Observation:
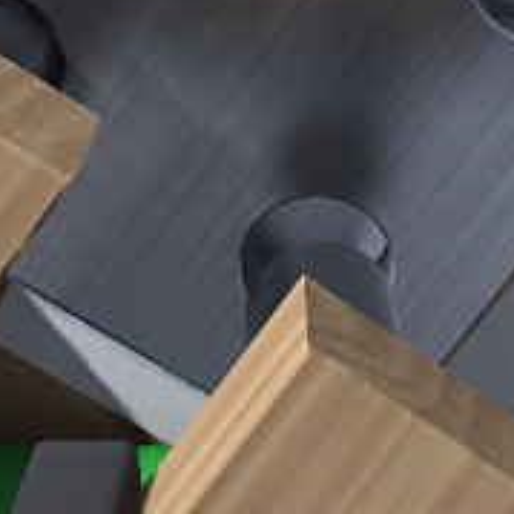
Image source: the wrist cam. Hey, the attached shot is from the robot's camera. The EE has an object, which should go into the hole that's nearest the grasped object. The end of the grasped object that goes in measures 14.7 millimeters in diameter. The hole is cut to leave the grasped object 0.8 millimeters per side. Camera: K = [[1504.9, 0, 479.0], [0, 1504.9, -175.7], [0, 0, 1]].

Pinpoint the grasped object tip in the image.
(320, 313)

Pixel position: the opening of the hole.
(315, 267)

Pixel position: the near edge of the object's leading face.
(324, 241)

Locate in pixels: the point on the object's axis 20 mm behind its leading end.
(328, 411)

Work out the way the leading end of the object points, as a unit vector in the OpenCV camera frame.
[-0.14, -0.10, 0.99]

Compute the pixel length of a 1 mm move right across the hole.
9.2

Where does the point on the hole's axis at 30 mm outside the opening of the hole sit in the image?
(302, 445)

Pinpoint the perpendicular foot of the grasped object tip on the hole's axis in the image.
(309, 348)

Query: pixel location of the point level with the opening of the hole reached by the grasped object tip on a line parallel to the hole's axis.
(325, 234)

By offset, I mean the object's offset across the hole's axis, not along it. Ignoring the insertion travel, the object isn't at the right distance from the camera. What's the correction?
Move it farther from the camera.

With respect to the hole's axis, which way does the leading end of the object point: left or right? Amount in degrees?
4 deg left

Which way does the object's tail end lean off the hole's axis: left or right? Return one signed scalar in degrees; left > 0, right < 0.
-4

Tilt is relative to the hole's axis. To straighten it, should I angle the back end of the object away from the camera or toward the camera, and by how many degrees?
Away from the camera, 9 degrees

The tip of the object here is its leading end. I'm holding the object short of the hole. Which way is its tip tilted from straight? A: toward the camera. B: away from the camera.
B

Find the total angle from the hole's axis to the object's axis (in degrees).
9
